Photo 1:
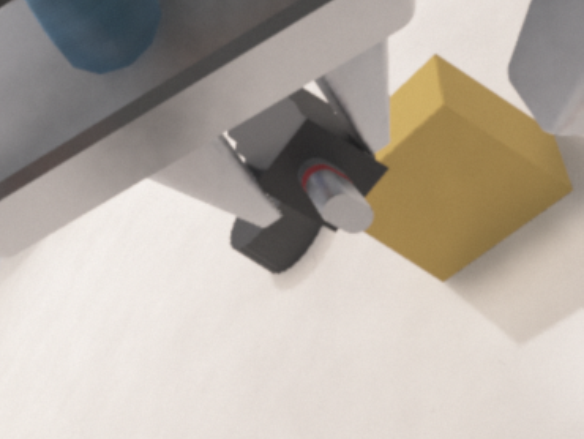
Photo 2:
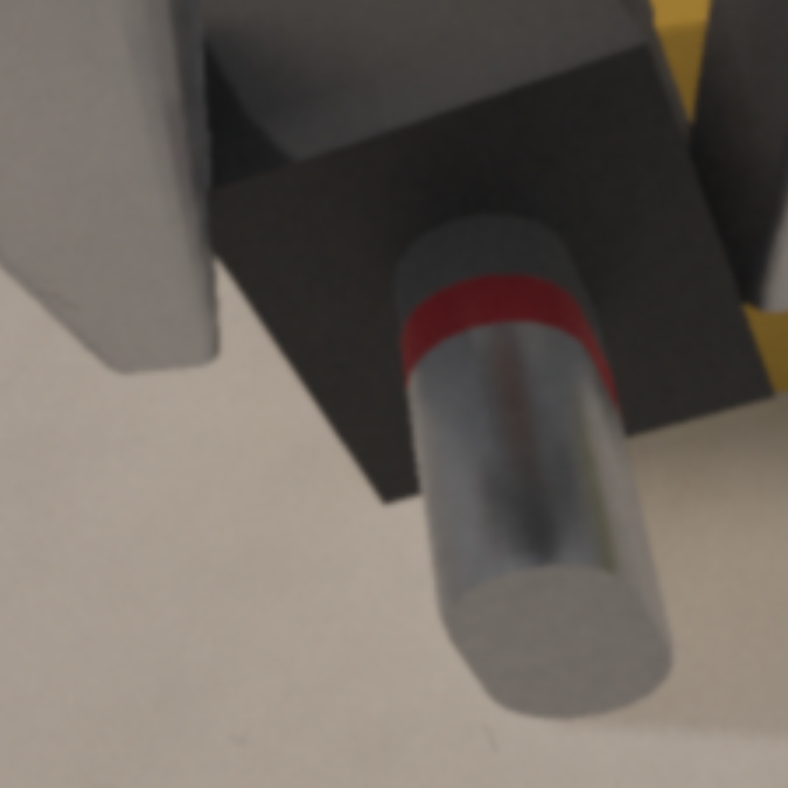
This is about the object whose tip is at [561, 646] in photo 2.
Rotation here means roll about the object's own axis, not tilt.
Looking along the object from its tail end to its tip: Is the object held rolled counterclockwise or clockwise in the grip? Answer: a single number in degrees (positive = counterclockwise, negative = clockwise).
-22
